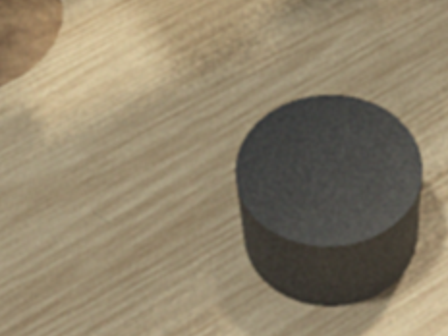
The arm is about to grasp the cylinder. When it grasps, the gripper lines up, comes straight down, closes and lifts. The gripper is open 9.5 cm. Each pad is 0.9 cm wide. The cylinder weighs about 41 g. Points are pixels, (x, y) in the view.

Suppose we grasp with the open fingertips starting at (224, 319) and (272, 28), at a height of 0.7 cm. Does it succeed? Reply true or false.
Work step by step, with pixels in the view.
Way in: clear.
The fingers overlap it by 2.1 cm from their tips.
They only catch its edge, so the first finger pushes it aside.
Answer: false
